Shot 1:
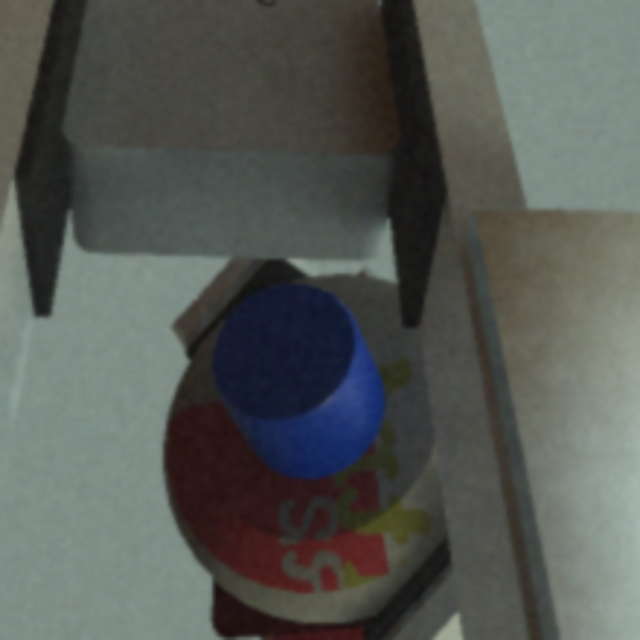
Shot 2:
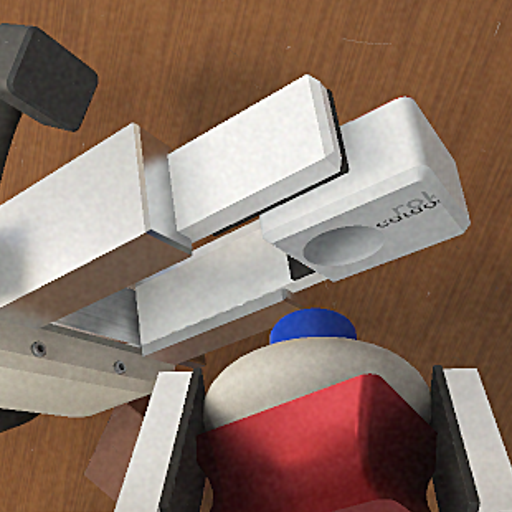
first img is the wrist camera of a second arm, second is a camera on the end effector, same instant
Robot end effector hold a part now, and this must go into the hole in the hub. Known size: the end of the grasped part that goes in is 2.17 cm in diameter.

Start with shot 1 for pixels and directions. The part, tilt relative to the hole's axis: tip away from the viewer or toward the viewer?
toward
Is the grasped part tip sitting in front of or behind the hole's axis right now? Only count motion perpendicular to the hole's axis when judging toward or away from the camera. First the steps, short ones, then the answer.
Shot 1: tip at (282, 348), hole at (237, 179)
Shot 2: tip at (313, 334), hole at (343, 247)
Let g be the gap along the axis, d the offset away from shot 1's camera, and s the offset to the right in shot 1
s ≈ 7.3 mm
In shot 1 it looks 22.9 mm out along the axis: 0.68 g - 0.74 d + 0.03 s = 22.9
In shot 2 it looks -11.6 mm across the axis (right is positive): 0.91 d - 0.42 s = -11.6
Solving: g = 23.1 mm, d = -9.4 mm
So: in front
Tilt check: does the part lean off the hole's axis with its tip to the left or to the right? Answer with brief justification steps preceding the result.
Tip at (282, 348)
50 mm back along its center line: (367, 506)
If it were straight, that would be at (269, 530)
The difference has a component of 97.1 px to the right
At about 6.07 px/mm, that's 97.1 / 6.07 = 16.0 mm
Its tail end leans asin(16.0 / 50) = 19° that way, so its tip points to the left
So: left
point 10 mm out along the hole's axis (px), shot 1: (235, 228)
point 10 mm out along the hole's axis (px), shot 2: (350, 281)
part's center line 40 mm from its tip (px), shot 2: (320, 482)
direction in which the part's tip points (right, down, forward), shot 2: [-0.03, -0.82, 0.57]
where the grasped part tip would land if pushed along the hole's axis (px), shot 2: (299, 251)
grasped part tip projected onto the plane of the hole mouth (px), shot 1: (290, 237)
